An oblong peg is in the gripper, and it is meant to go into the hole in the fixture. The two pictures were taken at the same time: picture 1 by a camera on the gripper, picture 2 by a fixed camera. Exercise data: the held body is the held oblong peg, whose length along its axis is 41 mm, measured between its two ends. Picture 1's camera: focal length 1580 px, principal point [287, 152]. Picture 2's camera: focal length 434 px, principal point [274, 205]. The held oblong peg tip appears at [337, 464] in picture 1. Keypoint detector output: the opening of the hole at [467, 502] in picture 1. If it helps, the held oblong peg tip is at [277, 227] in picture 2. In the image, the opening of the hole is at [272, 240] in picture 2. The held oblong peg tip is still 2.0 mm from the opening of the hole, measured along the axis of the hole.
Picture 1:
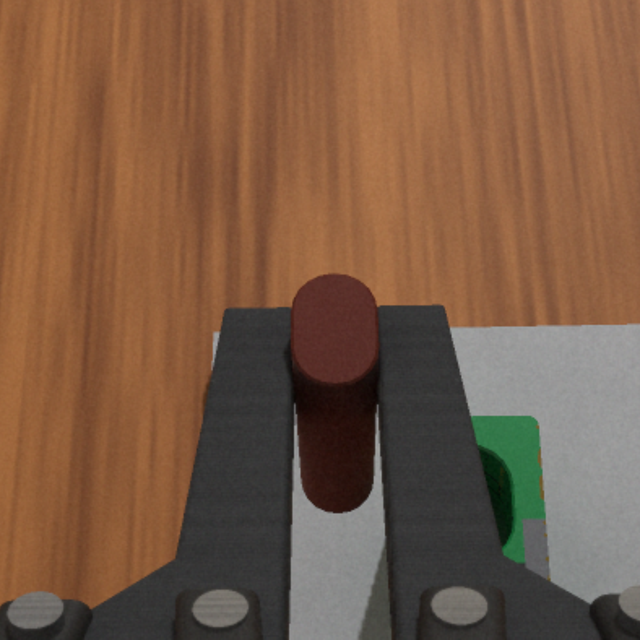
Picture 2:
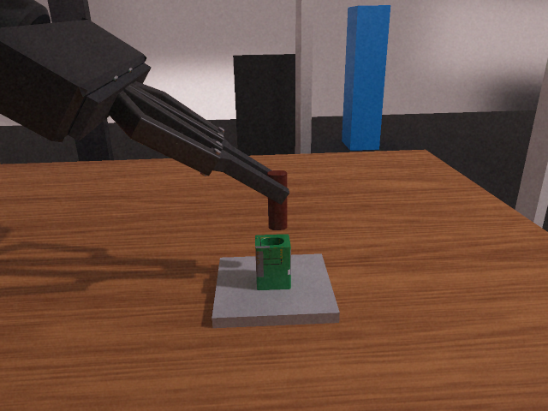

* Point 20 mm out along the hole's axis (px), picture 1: [472, 444]
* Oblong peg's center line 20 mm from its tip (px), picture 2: [277, 201]
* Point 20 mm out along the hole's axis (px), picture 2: [272, 213]
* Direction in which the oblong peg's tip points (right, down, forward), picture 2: [0.02, 0.91, 0.42]
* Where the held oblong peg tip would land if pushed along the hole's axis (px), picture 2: [277, 229]
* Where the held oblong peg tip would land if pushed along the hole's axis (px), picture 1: [337, 469]
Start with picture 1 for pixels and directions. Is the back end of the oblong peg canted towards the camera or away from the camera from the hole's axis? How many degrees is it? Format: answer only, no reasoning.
0°
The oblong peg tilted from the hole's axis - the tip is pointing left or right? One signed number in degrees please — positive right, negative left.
-2
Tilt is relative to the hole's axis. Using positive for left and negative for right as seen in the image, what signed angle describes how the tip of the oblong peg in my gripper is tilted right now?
2°
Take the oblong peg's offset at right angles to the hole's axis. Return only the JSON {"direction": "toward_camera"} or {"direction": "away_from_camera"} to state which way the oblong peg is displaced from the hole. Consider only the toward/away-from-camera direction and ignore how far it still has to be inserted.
{"direction": "away_from_camera"}
